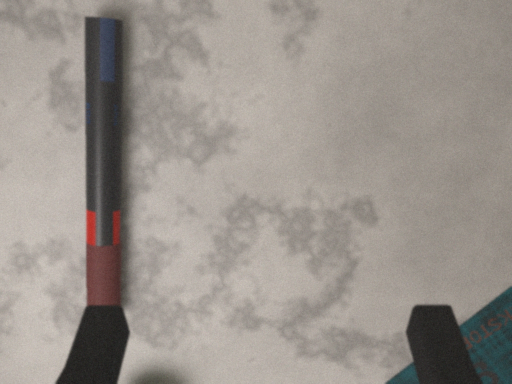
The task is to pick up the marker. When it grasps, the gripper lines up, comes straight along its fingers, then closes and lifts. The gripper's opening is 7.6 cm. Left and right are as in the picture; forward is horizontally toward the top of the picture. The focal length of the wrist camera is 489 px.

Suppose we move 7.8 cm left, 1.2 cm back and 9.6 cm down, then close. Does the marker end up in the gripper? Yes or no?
Yes

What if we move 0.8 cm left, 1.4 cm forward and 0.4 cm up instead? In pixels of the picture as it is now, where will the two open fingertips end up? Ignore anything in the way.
(87, 277) and (384, 276)
